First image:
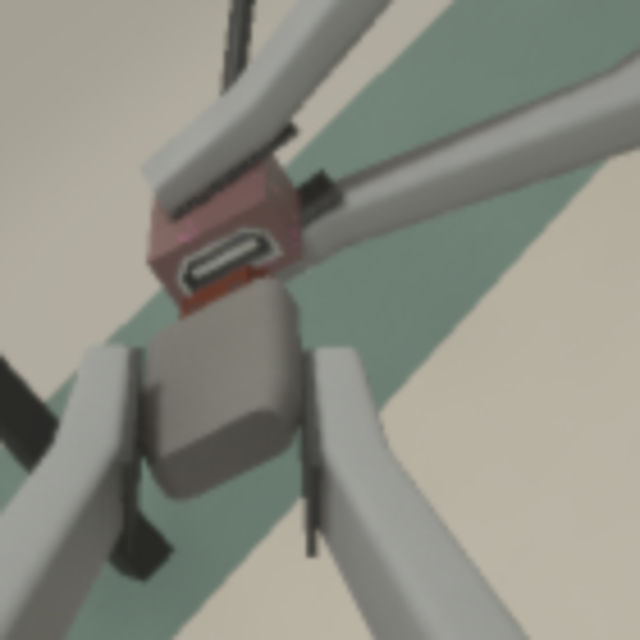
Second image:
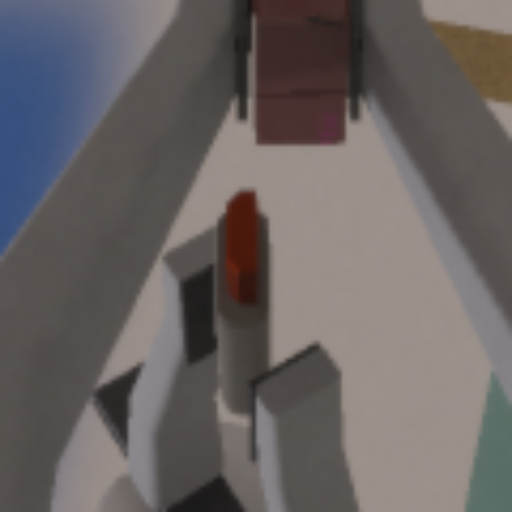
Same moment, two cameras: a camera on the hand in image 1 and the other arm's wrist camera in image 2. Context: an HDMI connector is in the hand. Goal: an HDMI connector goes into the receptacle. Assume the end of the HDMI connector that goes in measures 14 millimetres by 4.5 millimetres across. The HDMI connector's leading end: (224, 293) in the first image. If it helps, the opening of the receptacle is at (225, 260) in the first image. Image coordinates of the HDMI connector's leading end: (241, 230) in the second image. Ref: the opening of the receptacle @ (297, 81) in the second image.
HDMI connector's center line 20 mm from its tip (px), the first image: (222, 371)
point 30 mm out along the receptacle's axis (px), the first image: (224, 363)
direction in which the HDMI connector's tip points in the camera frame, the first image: [0.01, -0.48, 0.88]
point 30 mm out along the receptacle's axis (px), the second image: (295, 212)
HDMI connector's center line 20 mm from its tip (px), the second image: (244, 305)
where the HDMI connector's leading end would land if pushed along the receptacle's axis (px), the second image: (238, 111)
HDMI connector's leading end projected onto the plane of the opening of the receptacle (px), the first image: (224, 205)
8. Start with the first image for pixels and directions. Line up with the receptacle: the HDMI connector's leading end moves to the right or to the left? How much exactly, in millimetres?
0 mm
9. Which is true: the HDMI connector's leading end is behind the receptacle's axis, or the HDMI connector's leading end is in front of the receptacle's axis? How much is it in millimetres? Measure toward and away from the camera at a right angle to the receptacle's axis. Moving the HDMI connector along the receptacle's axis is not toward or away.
9 mm in front
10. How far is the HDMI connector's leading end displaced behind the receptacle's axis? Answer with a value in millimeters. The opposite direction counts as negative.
-9
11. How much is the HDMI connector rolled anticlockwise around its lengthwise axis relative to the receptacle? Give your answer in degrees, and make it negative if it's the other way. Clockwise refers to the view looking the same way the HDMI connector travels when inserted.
0.0
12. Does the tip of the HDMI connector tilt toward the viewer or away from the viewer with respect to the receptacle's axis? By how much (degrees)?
0.1° toward
